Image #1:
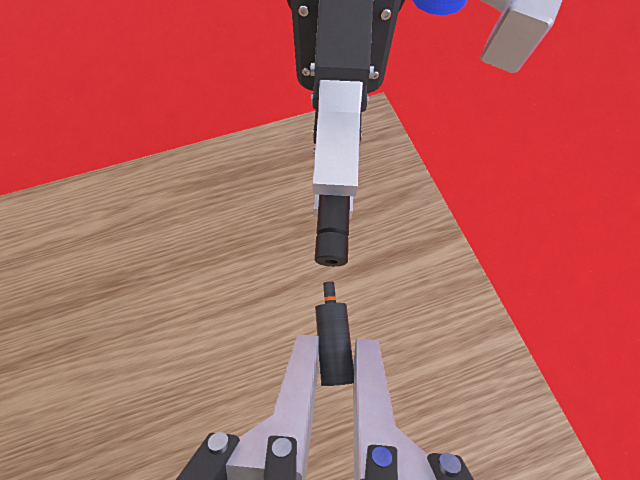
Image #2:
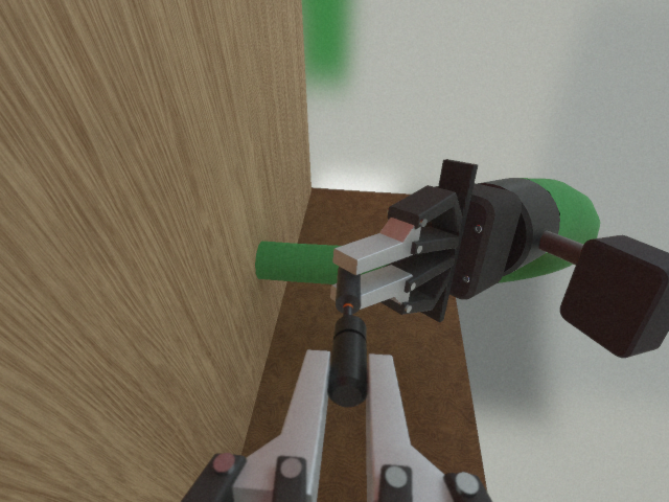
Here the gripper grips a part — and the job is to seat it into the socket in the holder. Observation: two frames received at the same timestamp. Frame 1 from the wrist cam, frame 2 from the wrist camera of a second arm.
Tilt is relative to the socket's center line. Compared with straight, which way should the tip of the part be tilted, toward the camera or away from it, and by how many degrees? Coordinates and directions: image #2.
Toward the camera, 8°
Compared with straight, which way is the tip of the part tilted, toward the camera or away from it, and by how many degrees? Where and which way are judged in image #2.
Away from the camera, 8°
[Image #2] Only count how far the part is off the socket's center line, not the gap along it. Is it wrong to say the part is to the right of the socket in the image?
Yes
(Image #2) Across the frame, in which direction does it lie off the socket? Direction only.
left
